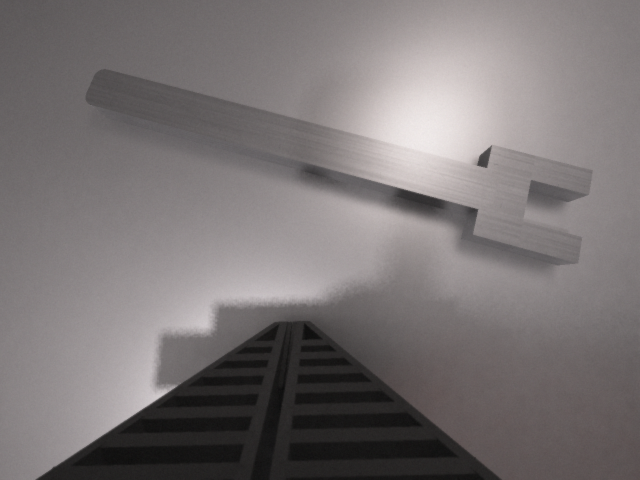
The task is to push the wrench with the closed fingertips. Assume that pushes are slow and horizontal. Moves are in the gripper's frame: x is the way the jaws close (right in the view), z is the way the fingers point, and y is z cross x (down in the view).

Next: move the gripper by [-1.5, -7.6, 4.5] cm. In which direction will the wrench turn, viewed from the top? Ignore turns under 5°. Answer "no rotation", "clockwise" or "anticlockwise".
clockwise

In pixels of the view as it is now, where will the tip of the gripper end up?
[248, 74]

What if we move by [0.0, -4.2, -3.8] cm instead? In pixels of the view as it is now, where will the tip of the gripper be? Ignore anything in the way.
[251, 267]
